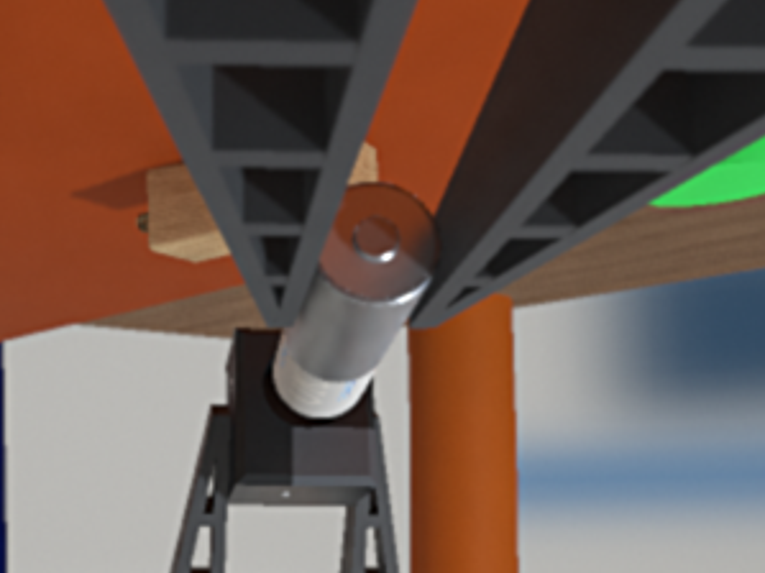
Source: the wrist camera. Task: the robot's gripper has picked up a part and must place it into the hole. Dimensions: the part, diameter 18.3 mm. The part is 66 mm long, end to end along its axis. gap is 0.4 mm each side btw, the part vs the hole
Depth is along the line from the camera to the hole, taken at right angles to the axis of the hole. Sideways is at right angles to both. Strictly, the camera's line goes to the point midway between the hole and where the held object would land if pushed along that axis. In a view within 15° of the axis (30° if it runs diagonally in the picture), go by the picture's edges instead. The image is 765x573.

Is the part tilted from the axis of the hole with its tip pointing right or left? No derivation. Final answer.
Right
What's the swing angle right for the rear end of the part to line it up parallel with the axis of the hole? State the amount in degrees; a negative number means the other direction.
2.1
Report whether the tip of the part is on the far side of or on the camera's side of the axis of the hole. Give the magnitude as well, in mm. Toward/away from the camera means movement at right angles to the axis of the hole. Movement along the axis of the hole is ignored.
1.6 mm to the camera's side
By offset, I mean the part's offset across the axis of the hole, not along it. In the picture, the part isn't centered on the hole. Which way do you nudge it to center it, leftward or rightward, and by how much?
Leftward, 1.2 mm
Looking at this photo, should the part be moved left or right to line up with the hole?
It should be moved left.
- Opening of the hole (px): (306, 384)
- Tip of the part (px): (319, 373)
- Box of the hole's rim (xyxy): [262, 342, 350, 427]
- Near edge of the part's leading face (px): (297, 412)
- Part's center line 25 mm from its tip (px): (336, 333)
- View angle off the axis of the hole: 17.7 degrees
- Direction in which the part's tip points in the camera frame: [-0.02, 0.22, 0.98]
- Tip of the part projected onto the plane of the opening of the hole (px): (308, 393)
